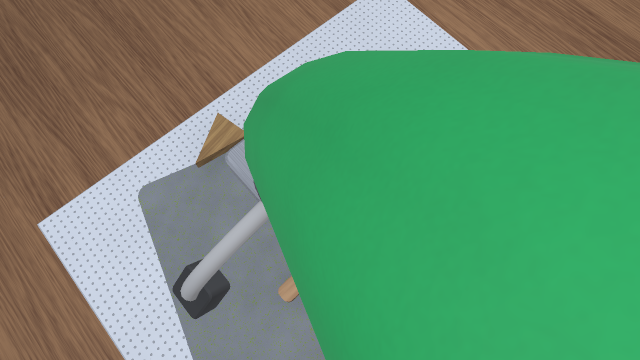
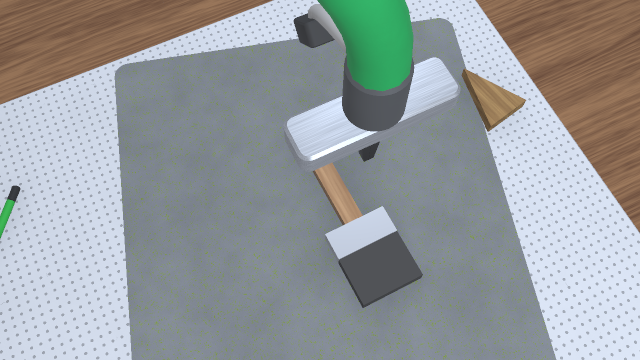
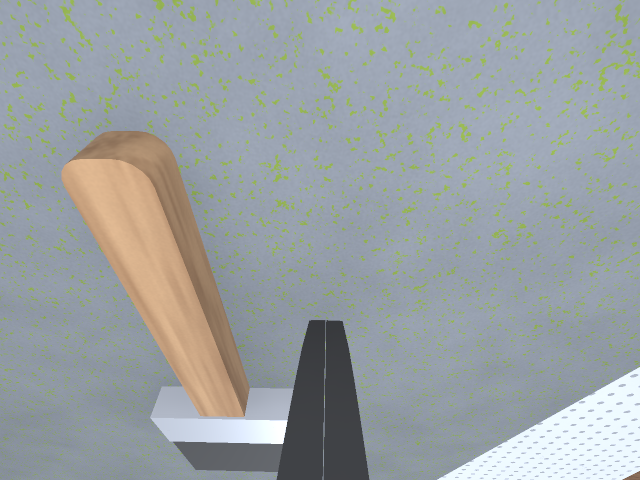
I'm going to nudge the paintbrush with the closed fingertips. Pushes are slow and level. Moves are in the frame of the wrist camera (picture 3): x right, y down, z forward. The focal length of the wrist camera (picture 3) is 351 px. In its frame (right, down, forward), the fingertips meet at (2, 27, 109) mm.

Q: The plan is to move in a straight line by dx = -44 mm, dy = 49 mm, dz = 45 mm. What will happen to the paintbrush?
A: It slides along with almost no turn.

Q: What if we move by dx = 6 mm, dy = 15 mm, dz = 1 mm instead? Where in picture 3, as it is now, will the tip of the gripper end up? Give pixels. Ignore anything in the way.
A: (345, 375)

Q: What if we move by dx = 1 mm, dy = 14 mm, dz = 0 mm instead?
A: (330, 371)

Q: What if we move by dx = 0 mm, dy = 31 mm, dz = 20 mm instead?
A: (324, 398)
